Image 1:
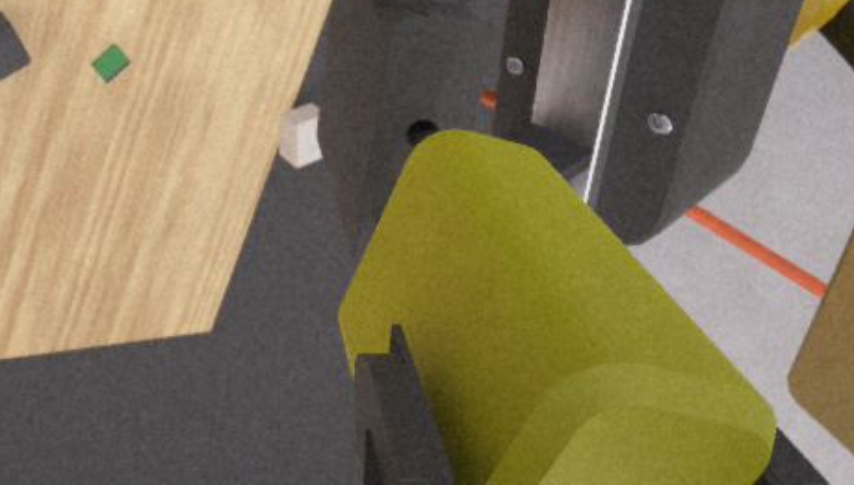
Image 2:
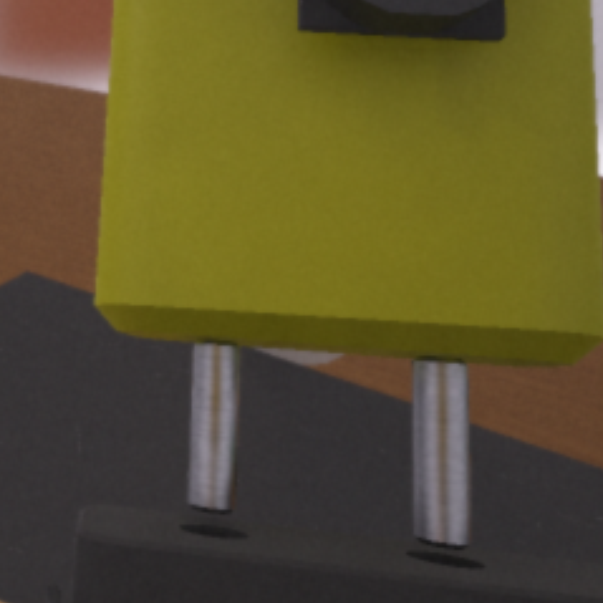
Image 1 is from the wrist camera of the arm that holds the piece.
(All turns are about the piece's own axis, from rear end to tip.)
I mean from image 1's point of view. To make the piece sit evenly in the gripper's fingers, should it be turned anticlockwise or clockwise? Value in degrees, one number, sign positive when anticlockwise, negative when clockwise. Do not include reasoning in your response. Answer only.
17
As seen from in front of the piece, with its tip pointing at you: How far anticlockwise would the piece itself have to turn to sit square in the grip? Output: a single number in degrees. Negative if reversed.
-17
